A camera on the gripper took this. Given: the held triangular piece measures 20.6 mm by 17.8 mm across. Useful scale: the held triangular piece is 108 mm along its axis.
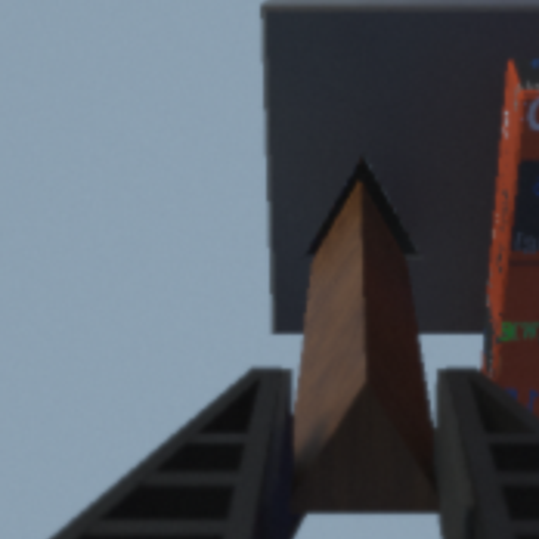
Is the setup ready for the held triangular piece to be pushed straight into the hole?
Yes. It's lined up and straight, so push it straight in.
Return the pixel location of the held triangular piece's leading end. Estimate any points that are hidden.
(359,234)
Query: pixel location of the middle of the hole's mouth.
(363,224)
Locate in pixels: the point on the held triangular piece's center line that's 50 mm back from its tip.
(361,312)
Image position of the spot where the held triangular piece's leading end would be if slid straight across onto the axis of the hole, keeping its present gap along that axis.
(363,232)
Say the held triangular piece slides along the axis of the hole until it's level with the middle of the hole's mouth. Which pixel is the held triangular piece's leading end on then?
(359,226)
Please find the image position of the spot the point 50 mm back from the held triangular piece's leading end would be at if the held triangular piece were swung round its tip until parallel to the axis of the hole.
(361,312)
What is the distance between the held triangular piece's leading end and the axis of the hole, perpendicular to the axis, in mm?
1 mm
